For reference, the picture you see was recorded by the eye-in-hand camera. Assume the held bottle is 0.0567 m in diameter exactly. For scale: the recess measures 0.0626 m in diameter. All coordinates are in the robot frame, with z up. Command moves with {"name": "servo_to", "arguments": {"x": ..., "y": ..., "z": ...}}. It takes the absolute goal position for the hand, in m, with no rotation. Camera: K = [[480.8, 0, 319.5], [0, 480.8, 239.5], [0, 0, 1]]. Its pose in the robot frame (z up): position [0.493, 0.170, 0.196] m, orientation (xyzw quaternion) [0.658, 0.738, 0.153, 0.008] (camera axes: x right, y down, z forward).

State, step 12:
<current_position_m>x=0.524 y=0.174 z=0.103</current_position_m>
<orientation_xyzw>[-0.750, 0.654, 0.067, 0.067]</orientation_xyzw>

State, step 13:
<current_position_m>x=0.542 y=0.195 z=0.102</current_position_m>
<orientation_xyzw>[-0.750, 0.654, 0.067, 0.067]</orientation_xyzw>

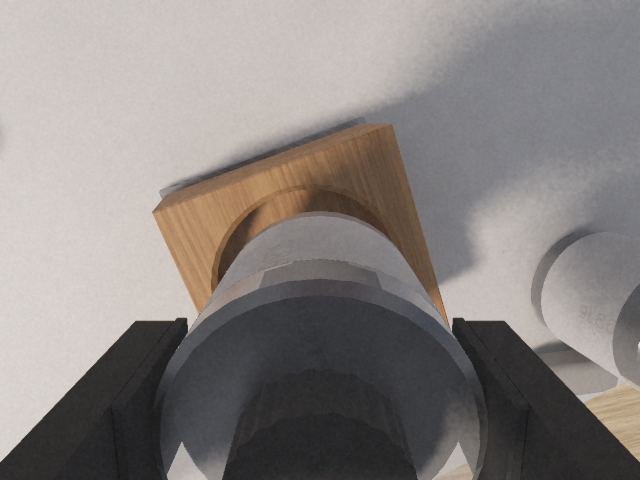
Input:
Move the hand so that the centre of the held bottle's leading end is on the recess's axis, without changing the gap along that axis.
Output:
{"name": "servo_to", "arguments": {"x": 0.542, "y": 0.196, "z": 0.102}}
